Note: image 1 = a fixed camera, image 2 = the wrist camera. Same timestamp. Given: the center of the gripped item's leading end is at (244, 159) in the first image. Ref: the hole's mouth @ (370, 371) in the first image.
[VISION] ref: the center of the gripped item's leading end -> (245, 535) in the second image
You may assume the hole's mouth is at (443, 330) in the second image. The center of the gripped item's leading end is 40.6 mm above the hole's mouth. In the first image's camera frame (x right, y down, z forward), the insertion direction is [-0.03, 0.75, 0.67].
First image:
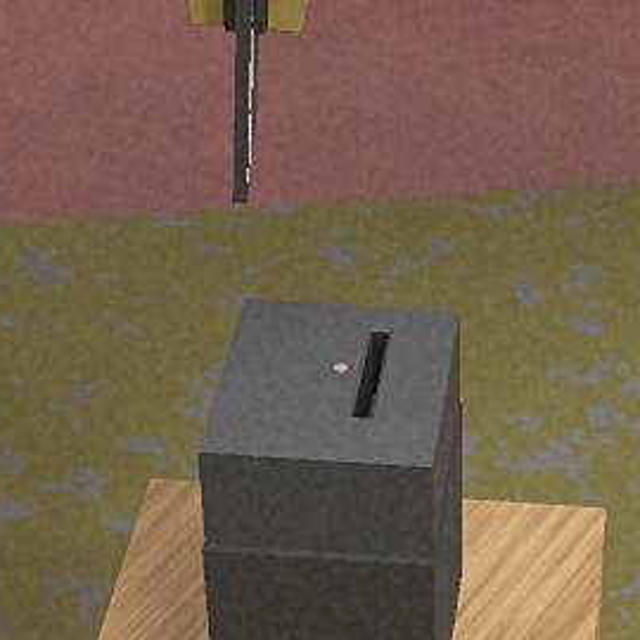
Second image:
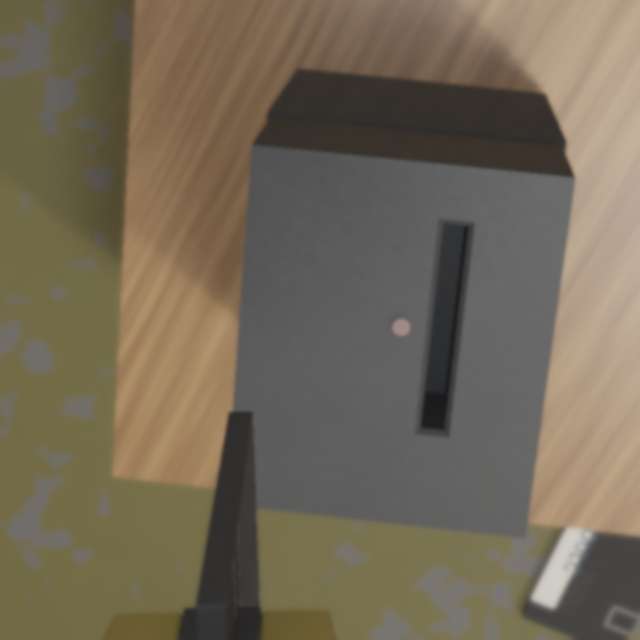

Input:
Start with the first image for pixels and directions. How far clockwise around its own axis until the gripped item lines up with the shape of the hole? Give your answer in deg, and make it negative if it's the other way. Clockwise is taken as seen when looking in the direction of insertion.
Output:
+6
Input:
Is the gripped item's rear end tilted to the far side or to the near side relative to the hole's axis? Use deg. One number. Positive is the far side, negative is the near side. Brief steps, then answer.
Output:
If it were straight, the gripped item would be seen about 61° from end-on
It's seen about 59° from end-on
Its rear end leans 61 - 59 = 2° to the near side, so its leading end points to the far side
=> -2
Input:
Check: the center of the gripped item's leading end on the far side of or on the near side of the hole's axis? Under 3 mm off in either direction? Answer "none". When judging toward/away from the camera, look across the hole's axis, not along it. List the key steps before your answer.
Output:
The first image: leading end at (244, 159), hole at (370, 371)
The second image: leading end at (245, 535), hole at (443, 330)
Let g be the gap along the axis, d the offset away from the first image's camera, and s the offset to the right in the first image
s ≈ -17.8 mm
In the first image it looks 30.9 mm out along the axis: 0.83 g + 0.56 d + 0.02 s = 30.9
In the second image it looks 18.2 mm out along the axis: 0.32 g - 0.95 d - 0.05 s = 18.2
Solving: g = 40.7 mm, d = -4.5 mm
=> near side
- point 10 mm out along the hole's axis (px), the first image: (369, 317)
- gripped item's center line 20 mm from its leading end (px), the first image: (247, 34)
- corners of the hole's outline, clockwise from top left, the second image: (443, 224), (469, 226), (444, 432), (419, 430)
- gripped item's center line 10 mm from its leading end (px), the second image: (239, 594)
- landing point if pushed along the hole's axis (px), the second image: (292, 376)
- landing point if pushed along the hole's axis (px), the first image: (259, 391)
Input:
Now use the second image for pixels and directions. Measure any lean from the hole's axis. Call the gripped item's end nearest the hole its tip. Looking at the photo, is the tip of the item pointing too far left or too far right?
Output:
It's pointing too far left.
